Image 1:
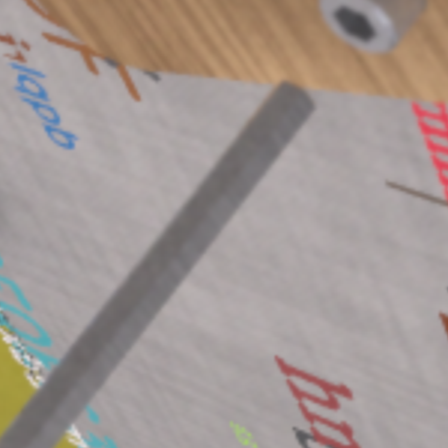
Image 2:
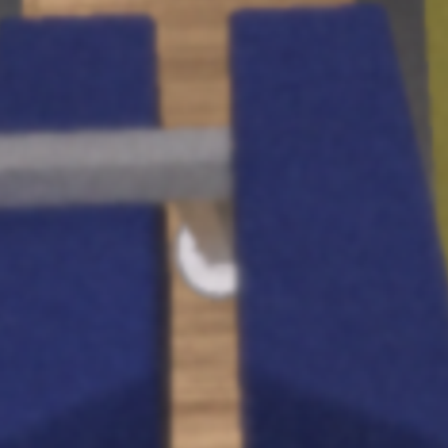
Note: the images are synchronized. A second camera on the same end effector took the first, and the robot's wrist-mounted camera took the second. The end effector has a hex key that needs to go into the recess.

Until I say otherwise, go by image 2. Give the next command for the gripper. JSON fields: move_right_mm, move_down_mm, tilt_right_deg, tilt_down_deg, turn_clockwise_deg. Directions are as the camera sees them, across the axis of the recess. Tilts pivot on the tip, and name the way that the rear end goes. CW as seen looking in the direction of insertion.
{"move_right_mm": -0.1, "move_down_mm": 0.1, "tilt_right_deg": 0, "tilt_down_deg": 0, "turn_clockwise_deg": 0}
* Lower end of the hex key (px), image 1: (296, 95)
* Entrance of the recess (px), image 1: (355, 24)
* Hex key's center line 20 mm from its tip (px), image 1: (137, 299)
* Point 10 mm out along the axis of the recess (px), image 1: (279, 120)
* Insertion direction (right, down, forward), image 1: [0.62, -0.72, 0.32]
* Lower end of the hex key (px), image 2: (220, 241)
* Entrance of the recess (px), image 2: (220, 249)
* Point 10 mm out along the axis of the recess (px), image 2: (218, 241)
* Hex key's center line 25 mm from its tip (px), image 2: (211, 219)
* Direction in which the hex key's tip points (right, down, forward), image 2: [0.02, 0.31, 0.95]
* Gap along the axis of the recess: 7.5 mm
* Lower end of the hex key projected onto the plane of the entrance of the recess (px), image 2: (221, 247)
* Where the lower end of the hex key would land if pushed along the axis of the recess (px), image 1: (353, 23)
